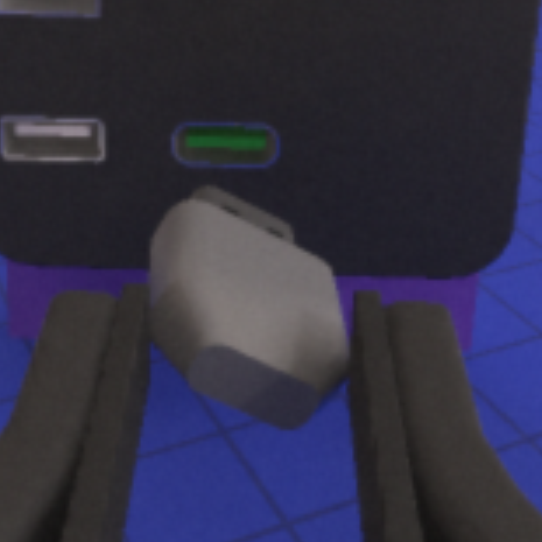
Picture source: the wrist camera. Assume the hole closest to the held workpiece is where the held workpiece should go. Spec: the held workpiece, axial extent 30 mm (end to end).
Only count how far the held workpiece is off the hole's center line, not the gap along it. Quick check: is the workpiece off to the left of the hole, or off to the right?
It's off to the right.
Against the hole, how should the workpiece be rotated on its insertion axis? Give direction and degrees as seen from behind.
Anticlockwise 29.1°
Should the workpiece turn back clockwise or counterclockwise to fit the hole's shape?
counterclockwise
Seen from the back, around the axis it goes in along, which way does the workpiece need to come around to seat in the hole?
Counterclockwise
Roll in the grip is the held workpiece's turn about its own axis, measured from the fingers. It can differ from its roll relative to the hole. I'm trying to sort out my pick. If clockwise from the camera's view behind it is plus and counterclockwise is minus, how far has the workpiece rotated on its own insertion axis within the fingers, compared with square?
29.1°
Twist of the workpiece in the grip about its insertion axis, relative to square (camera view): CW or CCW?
CW
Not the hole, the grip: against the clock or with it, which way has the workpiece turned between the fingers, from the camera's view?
with
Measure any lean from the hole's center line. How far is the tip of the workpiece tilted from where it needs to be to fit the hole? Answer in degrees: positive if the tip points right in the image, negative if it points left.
-4.0°
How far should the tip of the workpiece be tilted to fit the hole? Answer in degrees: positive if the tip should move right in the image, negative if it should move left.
+4.0°
